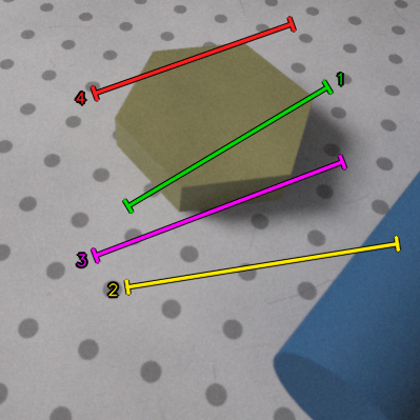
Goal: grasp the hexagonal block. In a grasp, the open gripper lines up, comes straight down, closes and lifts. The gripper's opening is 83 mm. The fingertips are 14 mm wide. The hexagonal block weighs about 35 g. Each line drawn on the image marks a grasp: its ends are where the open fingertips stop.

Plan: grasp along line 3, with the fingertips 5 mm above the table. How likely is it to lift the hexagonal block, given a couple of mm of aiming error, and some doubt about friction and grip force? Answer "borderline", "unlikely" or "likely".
unlikely
